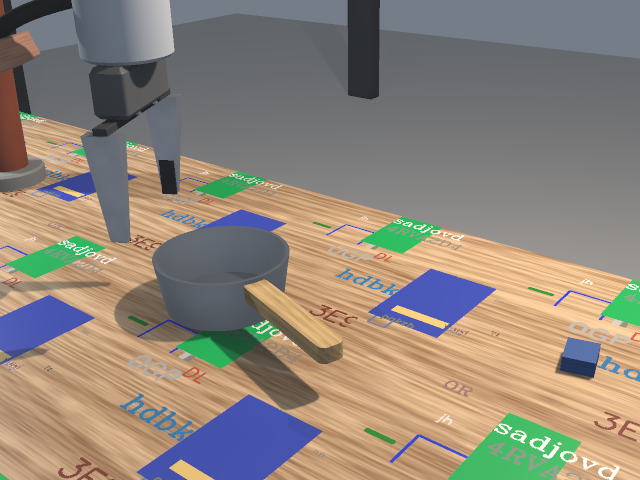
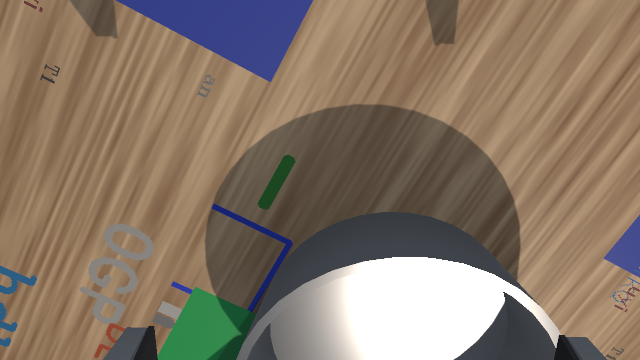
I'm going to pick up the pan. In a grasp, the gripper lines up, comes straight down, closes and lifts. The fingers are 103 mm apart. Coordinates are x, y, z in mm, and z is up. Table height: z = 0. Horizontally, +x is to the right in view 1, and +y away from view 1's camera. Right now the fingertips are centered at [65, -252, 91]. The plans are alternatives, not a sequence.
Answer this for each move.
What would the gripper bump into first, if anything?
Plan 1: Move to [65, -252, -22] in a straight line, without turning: The pan
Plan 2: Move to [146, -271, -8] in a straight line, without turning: The pan
